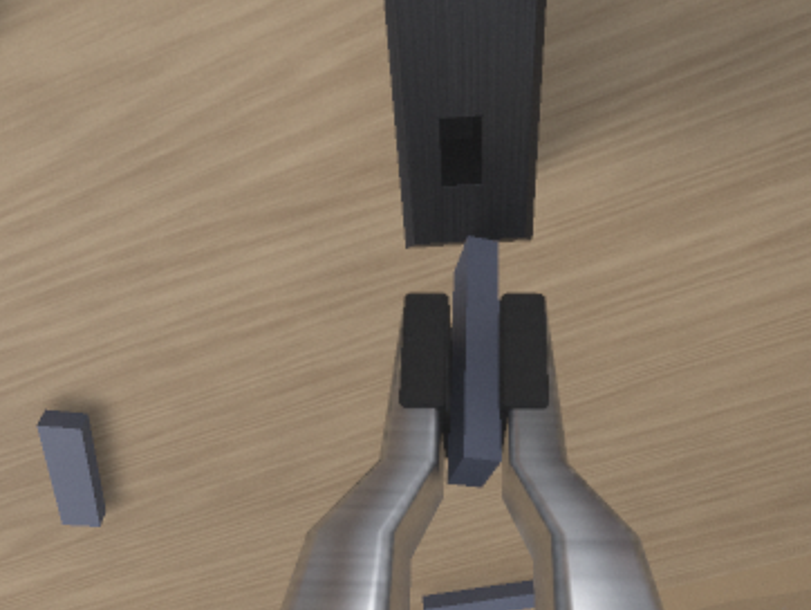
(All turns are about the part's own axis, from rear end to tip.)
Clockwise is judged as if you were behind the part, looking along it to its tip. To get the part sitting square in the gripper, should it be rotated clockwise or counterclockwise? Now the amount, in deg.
counterclockwise, 15°

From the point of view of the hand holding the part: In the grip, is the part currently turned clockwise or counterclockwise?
clockwise

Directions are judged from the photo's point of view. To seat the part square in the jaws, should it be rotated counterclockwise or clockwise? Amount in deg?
counterclockwise, 15°

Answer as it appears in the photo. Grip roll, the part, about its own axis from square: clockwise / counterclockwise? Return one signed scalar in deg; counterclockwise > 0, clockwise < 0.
-15
